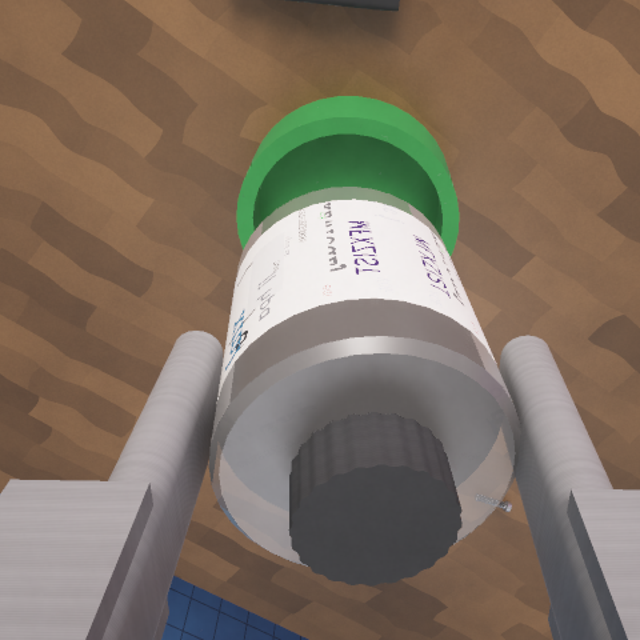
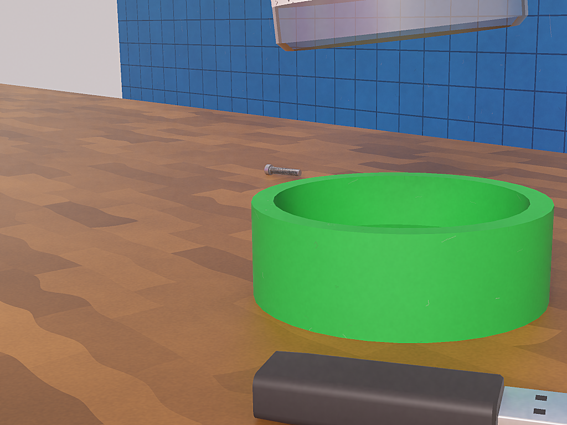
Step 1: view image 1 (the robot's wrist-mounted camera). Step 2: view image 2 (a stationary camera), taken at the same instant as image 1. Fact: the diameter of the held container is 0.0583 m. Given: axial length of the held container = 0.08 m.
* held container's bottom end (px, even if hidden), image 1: (344, 281)
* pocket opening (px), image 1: (347, 224)
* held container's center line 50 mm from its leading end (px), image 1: (360, 405)
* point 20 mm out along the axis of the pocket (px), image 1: (345, 254)
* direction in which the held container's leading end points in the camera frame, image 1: [-0.08, -0.45, 0.89]
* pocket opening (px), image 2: (399, 198)
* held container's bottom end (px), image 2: (400, 37)
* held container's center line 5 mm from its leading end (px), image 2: (398, 16)
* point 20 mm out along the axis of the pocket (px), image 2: (400, 117)
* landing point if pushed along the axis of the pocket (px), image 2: (398, 199)
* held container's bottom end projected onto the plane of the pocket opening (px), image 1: (348, 220)
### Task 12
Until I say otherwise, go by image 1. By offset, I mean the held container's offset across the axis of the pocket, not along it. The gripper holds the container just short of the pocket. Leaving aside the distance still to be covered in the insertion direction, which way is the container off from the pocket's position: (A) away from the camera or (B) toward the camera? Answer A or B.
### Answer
B
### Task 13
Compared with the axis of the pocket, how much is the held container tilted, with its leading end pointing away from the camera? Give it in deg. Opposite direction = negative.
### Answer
+1
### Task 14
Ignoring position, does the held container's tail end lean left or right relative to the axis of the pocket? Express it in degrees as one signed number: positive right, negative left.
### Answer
+6
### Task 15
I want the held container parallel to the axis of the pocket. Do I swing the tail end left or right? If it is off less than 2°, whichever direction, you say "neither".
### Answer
left
